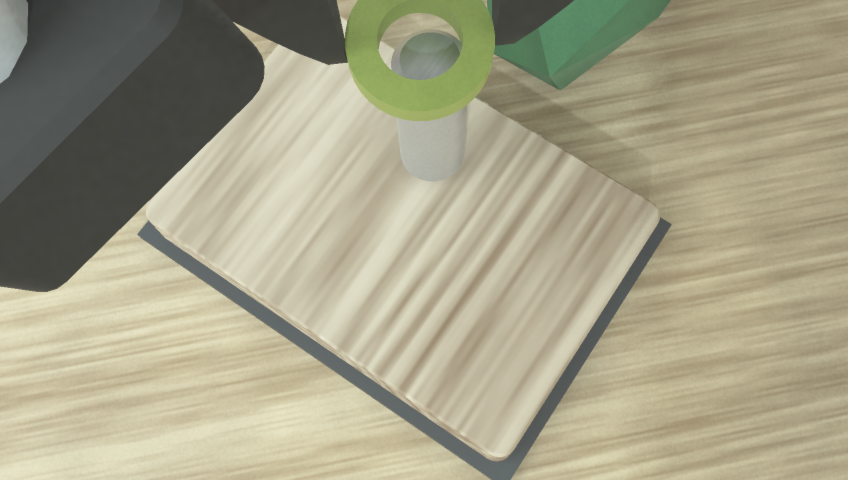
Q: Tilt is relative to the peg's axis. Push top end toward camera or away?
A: away
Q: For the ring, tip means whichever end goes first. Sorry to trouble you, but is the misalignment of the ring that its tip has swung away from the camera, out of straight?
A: Yes
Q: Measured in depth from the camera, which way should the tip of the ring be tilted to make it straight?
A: Toward the camera
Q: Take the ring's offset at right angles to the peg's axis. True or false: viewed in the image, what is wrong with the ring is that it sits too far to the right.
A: False
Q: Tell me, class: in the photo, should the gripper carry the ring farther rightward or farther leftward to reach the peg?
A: It should carry it farther rightward.
